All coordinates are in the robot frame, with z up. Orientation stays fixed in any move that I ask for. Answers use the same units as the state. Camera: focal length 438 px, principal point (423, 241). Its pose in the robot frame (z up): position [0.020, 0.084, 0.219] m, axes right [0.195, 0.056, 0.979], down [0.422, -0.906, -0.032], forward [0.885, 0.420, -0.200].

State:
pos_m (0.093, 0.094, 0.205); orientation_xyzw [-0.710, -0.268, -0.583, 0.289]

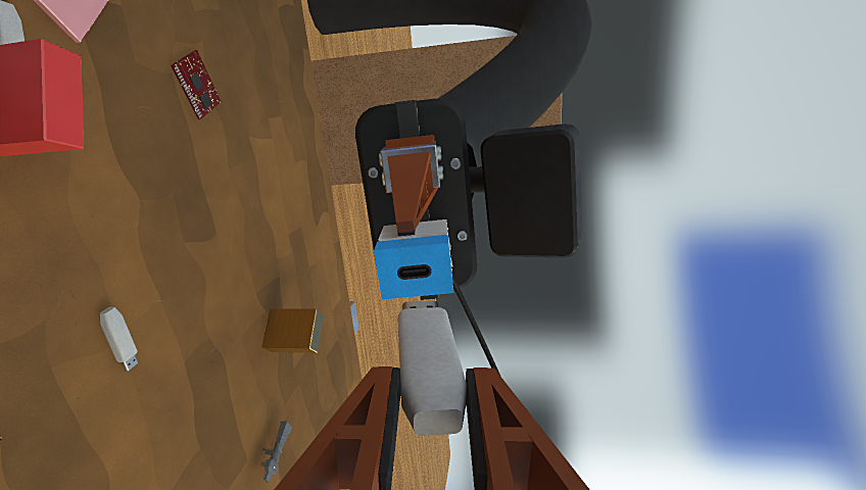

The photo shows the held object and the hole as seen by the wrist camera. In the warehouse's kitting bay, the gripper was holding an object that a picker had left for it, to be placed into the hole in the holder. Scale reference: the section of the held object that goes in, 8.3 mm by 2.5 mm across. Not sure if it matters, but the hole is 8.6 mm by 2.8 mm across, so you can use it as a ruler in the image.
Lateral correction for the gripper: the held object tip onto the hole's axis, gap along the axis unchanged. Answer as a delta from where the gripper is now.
(0.001, -0.002, -0.003)
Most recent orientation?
[-0.710, -0.268, -0.583, 0.289]
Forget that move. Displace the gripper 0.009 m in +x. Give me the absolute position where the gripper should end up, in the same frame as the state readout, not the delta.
(0.102, 0.094, 0.205)
